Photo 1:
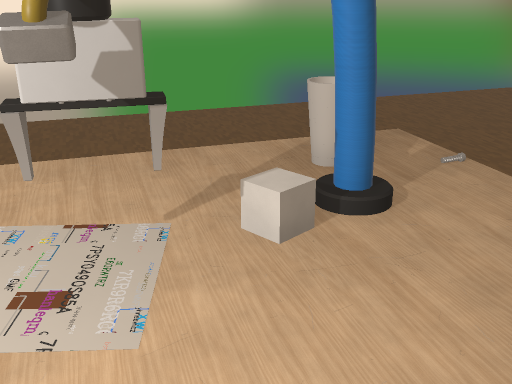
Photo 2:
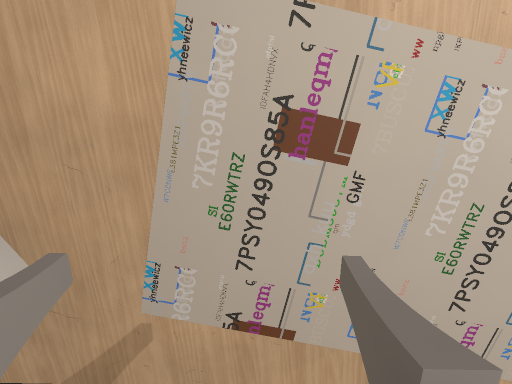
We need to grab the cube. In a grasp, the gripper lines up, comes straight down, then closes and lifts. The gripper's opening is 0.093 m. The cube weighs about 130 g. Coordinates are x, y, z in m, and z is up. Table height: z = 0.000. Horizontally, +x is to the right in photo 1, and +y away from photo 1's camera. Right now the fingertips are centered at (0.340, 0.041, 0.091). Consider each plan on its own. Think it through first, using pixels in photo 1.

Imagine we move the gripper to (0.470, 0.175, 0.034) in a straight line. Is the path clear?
Path of the gripper's tip: (94, 173) to (257, 182)
Height above the table: 0.091 m to 0.034 m
After 0.133 m, a finger hits the cube at (264, 174).
Answer: No

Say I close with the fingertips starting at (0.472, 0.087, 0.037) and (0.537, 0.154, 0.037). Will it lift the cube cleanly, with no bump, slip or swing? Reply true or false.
Open fingertips: (259, 212) and (321, 186)
Their height above the table: 0.037 m
Way in: clear.
The fingers overlap it by 0.015 m from their tips.
Width at the pads: 0.052 m
Once gripped, the pads press on it head-on.
Weight: about 130 g
Center of mass: (278, 203), 0.019 m horizontally from the middle of where it's gripped
The pads can hold that.
Answer: true

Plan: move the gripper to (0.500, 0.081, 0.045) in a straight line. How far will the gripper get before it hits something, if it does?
Path of the gripper's tip: (94, 173) to (290, 207)
Height above the table: 0.091 m to 0.045 m
Nothing is in the way.
Answer: All the way

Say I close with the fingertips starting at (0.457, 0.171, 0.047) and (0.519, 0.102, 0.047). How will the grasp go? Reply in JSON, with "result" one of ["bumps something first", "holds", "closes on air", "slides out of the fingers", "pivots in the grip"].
Open fingertips: (244, 172) and (309, 195)
Their height above the table: 0.047 m
Way in: clear.
The fingers overlap it by 0.005 m from their tips.
Width at the pads: 0.053 m
Once gripped, the pads press on it head-on.
Weight: about 130 g
Center of mass: (278, 203), 0.000 m horizontally from the middle of where it's gripped
The pads can hold that.
Answer: {"result": "holds"}

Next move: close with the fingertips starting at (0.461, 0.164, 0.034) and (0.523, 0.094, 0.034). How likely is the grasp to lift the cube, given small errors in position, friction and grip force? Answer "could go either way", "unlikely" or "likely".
Open fingertips: (248, 186) and (314, 212)
Their height above the table: 0.034 m
Way in: clear.
The fingers overlap it by 0.019 m from their tips.
Width at the pads: 0.053 m
Once gripped, the pads press on it head-on.
Weight: about 130 g
Center of mass: (278, 203), 0.003 m horizontally from the middle of where it's gripped
The pads can hold that.
Answer: likely
